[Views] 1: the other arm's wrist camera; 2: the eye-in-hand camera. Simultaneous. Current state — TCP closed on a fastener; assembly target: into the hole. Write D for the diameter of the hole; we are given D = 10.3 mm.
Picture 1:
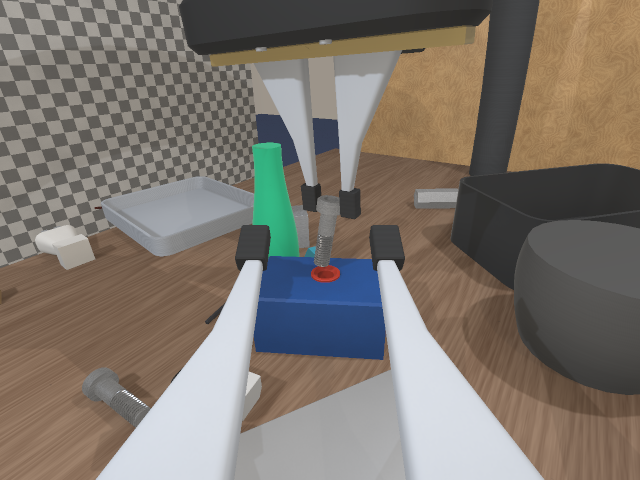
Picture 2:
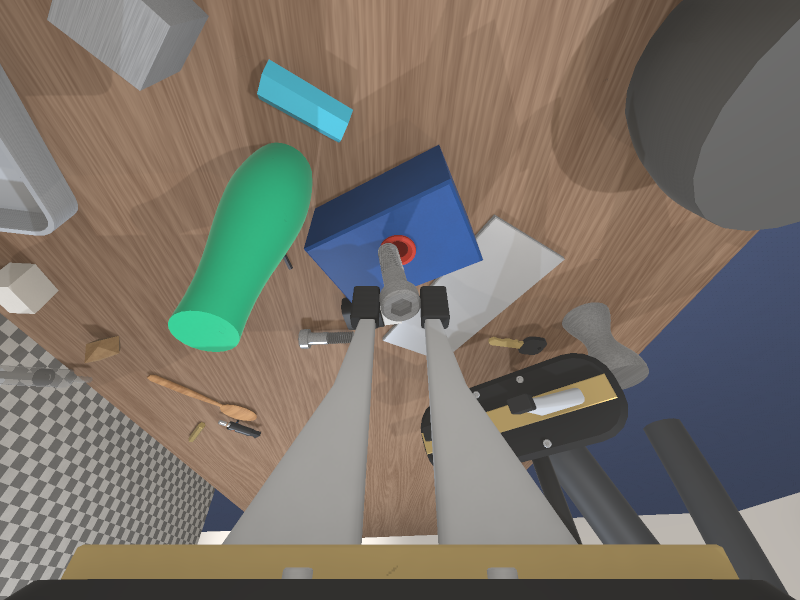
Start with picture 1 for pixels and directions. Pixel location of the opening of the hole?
(325, 272)
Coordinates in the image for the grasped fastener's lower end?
(321, 263)
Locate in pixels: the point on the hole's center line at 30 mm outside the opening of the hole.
(324, 227)
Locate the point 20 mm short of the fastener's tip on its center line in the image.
(325, 234)
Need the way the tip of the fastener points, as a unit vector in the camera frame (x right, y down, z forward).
[-0.13, 0.90, 0.42]
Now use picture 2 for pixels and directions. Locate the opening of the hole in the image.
(397, 252)
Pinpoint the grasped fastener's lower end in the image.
(387, 251)
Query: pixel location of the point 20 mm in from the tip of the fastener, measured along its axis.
(393, 275)
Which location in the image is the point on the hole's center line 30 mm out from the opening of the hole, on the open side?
(400, 295)
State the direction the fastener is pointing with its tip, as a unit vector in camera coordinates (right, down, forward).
[-0.15, -0.62, 0.77]
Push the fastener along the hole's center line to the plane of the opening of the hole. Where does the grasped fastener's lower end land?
(387, 247)
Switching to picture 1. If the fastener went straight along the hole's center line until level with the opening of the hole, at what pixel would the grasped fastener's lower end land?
(321, 267)
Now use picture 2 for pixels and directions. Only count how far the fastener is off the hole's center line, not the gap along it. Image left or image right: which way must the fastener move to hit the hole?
Image right
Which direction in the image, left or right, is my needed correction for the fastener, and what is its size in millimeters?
Right, 4.8 mm
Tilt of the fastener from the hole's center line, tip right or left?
Left
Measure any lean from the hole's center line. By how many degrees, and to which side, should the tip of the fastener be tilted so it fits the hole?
7° to the right
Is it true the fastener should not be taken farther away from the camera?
No
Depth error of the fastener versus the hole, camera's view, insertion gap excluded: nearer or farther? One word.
nearer
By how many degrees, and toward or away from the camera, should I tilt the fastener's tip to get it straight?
7 degrees, toward the camera.
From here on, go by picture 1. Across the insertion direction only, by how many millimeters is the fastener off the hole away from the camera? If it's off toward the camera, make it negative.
+5.1 mm
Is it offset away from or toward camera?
Away
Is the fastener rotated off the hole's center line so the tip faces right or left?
Left
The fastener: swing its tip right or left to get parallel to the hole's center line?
Right
